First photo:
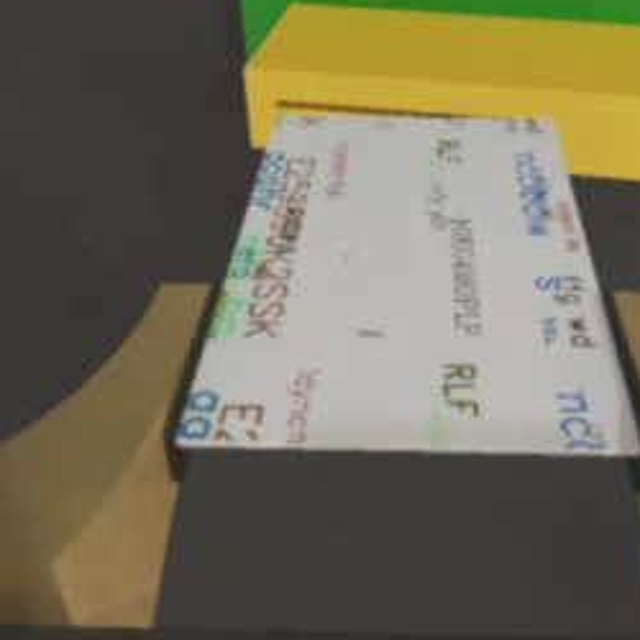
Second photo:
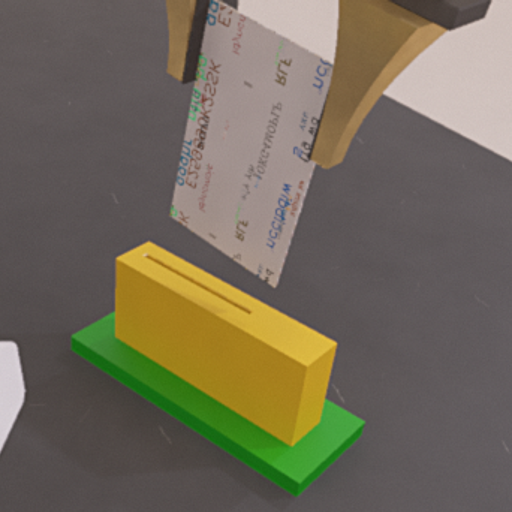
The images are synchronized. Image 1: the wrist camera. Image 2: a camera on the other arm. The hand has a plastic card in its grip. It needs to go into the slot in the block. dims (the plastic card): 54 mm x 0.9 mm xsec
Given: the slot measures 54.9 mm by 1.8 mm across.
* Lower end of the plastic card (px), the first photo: (414, 118)
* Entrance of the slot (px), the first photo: (397, 114)
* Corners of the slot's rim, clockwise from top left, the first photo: (276, 101), (523, 121), (522, 128), (277, 108)
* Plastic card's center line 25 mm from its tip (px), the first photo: (413, 182)
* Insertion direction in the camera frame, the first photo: [0.16, -0.58, 0.80]
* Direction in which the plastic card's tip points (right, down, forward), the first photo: [0.02, -0.57, 0.82]
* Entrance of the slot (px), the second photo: (196, 282)
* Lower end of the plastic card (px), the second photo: (221, 250)
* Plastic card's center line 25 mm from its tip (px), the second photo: (235, 195)
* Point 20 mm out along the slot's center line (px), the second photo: (199, 238)
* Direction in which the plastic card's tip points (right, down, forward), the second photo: [-0.22, 0.71, 0.67]
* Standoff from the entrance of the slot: 14.5 mm
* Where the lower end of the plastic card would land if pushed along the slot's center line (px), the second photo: (218, 281)
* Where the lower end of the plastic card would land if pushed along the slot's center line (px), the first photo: (424, 87)

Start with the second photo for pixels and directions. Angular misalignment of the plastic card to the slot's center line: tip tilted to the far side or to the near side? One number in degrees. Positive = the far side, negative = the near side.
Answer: +4.3

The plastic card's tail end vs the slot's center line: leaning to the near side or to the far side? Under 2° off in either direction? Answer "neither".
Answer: Near side

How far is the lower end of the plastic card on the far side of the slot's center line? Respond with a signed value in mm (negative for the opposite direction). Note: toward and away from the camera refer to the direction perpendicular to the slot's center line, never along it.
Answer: +1.9

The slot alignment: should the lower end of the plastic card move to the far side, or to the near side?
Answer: Near side

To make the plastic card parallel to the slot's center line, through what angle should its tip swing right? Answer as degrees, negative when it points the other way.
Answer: +6.7

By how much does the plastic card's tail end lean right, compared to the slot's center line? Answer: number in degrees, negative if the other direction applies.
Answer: +6.7

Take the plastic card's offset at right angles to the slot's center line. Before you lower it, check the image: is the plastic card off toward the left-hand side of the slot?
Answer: No

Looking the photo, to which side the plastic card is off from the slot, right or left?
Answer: Right
